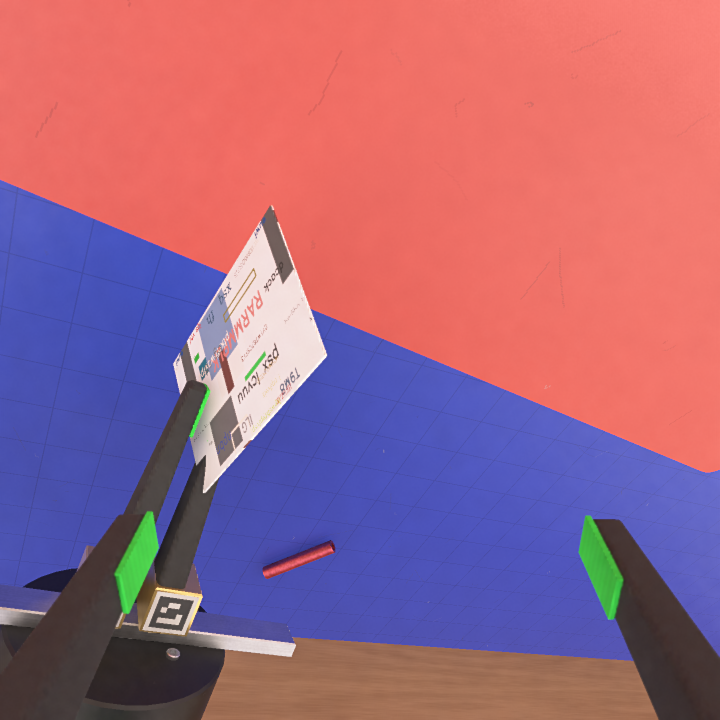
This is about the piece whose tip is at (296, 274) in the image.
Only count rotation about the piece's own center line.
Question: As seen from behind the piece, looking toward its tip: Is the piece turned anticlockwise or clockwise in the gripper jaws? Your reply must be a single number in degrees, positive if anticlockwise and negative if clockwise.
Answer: -19.8
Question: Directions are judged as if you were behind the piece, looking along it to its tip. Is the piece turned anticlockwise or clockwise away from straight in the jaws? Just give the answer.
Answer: Clockwise
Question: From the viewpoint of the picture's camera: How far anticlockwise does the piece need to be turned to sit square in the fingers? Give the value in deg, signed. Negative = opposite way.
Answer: -19.8
